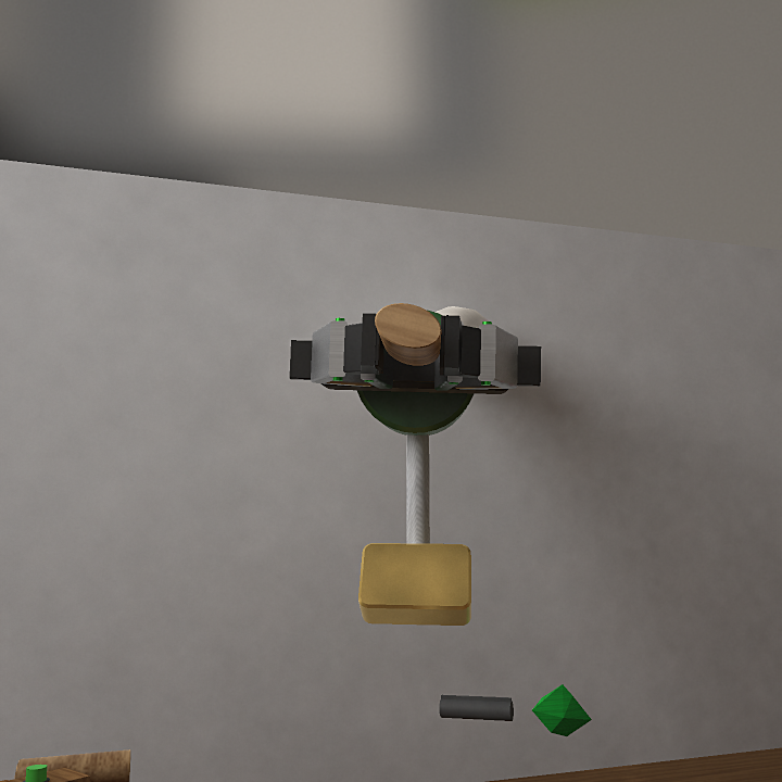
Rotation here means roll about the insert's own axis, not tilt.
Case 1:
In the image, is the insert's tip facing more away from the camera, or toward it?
toward
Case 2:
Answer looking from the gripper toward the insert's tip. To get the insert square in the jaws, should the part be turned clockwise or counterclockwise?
clockwise
